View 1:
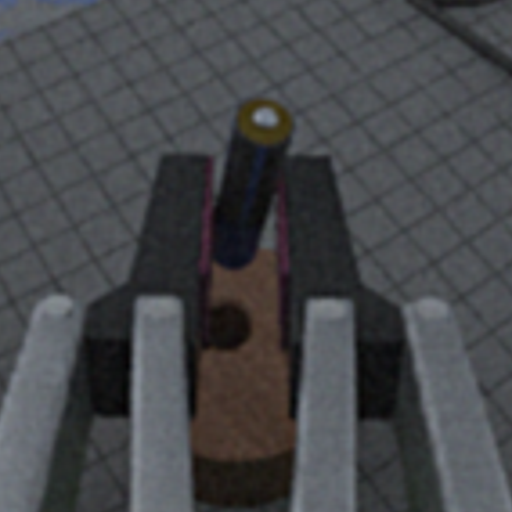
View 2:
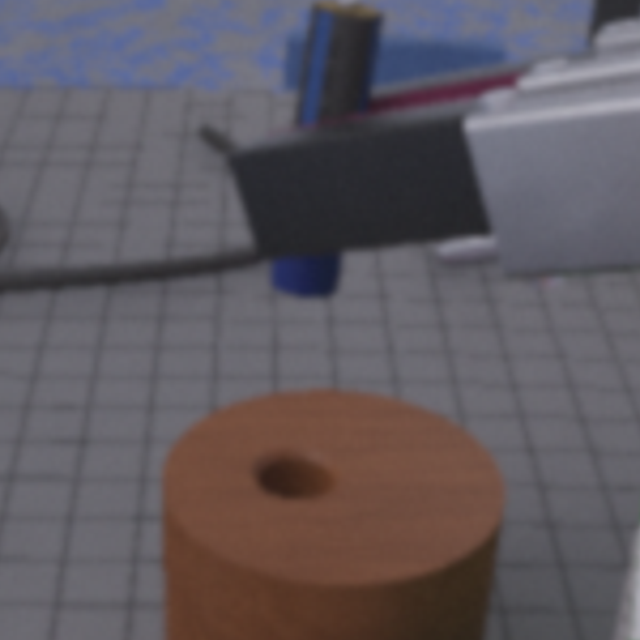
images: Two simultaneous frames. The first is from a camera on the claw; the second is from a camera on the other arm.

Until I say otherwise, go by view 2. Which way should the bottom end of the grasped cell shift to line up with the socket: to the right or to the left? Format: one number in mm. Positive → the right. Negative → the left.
0.3
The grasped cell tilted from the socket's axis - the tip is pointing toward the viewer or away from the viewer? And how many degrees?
Toward, 5.9°
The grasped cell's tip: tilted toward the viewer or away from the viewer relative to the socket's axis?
Toward
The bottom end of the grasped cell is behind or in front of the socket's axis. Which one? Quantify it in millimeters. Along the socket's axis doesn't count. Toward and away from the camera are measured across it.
Behind, 2.0 mm
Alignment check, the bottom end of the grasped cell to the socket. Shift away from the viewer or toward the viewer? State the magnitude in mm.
Toward, 2.0 mm
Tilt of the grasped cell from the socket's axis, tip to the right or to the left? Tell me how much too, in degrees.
Left, 5.1°
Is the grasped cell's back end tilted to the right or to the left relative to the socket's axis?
Right
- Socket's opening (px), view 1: [226, 325]
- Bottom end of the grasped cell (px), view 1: [231, 249]
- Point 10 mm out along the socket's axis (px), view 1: [225, 305]
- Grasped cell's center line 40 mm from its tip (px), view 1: [261, 134]
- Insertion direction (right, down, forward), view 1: [0.01, 0.65, 0.76]
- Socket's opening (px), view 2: [296, 473]
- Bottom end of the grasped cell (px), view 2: [303, 287]
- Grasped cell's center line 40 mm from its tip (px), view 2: [344, 33]
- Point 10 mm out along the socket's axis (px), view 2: [298, 421]
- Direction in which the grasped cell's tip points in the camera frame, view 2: [-0.17, 0.83, 0.54]
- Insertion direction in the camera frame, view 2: [-0.09, 0.77, 0.63]
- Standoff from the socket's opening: 32.9 mm
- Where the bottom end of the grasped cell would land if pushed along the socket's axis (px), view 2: [294, 466]
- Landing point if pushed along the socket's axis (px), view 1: [232, 320]
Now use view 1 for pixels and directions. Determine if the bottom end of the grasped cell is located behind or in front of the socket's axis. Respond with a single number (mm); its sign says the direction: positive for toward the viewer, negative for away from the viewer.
-1.2
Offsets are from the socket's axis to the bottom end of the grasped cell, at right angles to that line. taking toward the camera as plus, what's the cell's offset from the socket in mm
-1.2 mm
